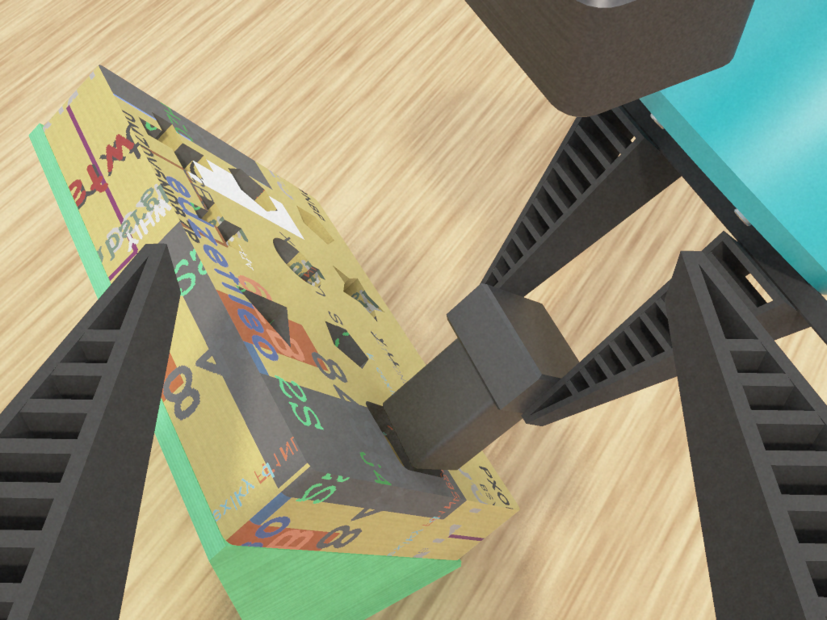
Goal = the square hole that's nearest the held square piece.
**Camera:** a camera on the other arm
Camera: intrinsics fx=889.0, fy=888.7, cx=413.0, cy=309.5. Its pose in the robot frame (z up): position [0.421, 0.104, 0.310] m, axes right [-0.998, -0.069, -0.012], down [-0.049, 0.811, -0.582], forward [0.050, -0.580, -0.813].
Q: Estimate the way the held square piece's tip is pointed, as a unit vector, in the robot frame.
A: [0.67, 0.32, -0.67]
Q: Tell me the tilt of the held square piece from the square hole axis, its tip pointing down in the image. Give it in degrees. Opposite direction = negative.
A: -1
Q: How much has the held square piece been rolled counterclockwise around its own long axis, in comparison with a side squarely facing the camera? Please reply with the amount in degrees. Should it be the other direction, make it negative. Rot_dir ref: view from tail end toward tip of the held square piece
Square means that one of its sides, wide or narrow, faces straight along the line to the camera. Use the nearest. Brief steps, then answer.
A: Across its tip, its midline runs from [404, 407] to [435, 468]
Square to the camera, that would run from [396, 408] to [443, 466]
So it's rolled about 25° clockwise
Answer: -25
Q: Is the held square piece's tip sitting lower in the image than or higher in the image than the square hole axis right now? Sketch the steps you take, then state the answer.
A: Tip at [419, 437], square hole at [405, 439]
Gap along the axis ≈ 3.9 mm
Pushed straight in, it lands at [410, 445]
Its miss has a component of 7.7 px down in the image
Scale that way ≈ 3.36 px/mm
Offset = 7.7 / 3.36 = 2.3 mm
Answer: lower
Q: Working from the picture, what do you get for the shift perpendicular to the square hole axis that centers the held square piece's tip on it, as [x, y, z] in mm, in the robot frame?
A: [1.6, -1.3, 1.0]
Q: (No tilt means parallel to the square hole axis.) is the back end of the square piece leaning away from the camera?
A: no
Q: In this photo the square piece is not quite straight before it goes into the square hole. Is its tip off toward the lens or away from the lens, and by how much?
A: Away from the lens, 10°
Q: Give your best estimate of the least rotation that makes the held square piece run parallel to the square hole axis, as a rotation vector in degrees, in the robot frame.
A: [7, -6, 4]
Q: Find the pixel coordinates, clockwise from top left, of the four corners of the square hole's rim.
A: [362, 399], [406, 413], [446, 478], [403, 468]
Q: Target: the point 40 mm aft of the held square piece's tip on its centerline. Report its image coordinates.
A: [516, 356]
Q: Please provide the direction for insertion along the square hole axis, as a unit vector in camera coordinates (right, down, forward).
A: [-0.72, 0.65, 0.23]
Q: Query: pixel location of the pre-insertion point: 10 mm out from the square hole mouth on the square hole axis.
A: [429, 418]
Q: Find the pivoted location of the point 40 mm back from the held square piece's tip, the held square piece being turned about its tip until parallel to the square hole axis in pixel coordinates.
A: [520, 351]
